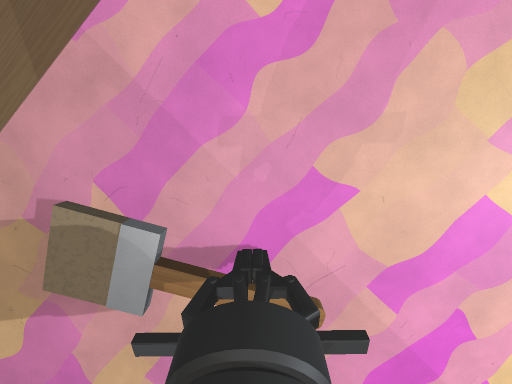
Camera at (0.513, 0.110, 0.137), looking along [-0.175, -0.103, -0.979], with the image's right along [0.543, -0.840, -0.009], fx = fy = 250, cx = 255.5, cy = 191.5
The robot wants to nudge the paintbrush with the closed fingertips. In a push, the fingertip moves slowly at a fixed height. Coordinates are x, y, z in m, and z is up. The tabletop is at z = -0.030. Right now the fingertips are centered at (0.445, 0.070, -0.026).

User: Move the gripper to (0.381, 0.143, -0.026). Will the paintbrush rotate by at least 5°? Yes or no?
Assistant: No

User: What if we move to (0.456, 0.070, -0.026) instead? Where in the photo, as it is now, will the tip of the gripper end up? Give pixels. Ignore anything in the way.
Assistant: (261, 242)

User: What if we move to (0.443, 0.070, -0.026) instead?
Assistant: (250, 258)

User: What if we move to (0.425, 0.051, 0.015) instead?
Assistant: (259, 332)

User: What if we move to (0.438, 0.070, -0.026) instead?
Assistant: (247, 263)
